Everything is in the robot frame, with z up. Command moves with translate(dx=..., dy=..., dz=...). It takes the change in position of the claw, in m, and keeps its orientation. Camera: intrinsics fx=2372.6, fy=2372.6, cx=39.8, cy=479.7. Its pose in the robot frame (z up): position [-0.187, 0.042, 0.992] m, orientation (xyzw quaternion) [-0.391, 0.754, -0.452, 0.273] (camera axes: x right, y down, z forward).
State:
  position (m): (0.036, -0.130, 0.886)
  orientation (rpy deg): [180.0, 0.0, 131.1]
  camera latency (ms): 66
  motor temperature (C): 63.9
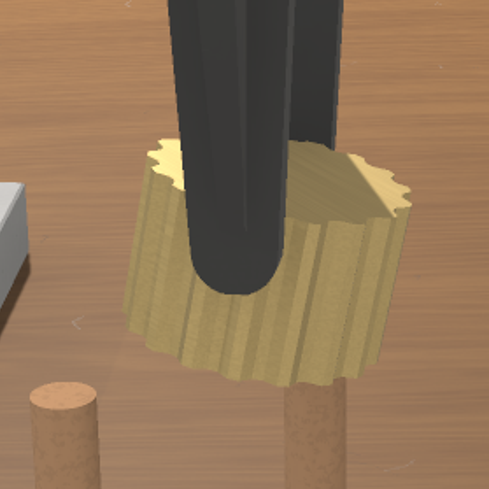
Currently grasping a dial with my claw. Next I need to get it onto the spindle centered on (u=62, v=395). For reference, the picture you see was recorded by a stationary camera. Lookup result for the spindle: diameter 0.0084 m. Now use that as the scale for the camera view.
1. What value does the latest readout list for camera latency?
66 ms
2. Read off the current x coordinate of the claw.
0.036
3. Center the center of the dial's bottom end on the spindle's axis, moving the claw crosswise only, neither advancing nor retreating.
translate(dx=0.005, dy=0.025, dz=0.000)
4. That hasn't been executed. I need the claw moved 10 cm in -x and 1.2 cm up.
translate(dx=-0.100, dy=0.000, dz=0.012)
